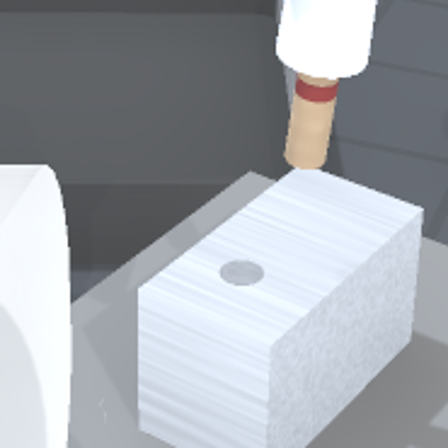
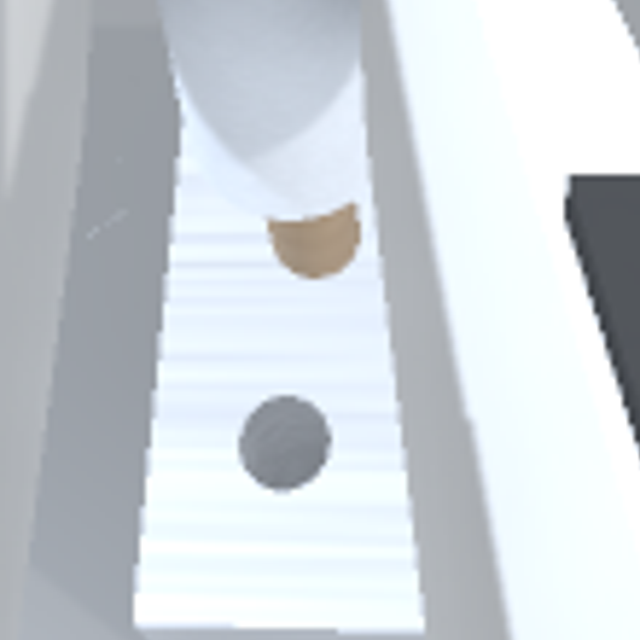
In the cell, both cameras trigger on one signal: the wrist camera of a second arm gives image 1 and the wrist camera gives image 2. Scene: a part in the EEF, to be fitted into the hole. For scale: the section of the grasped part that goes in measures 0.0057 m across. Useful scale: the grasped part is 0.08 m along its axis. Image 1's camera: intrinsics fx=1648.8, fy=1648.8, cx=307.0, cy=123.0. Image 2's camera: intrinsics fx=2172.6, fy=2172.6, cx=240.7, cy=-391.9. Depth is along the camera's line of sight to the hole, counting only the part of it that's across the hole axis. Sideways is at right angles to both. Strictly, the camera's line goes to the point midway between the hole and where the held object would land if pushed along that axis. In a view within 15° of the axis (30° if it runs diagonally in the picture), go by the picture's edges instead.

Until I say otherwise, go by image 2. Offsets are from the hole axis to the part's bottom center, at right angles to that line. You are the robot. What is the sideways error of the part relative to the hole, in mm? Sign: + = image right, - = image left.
+8 mm

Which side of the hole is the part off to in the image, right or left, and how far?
Right, 8 mm

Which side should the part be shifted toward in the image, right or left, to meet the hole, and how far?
Left, 8 mm

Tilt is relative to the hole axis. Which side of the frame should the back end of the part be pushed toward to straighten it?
Left

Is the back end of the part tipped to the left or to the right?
right

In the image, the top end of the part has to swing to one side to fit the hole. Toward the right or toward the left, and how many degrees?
Toward the left, 5°

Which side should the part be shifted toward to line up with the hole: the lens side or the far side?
the lens side

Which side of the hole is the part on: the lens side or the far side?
the far side

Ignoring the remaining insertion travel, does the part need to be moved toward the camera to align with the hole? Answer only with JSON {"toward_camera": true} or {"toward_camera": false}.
{"toward_camera": true}
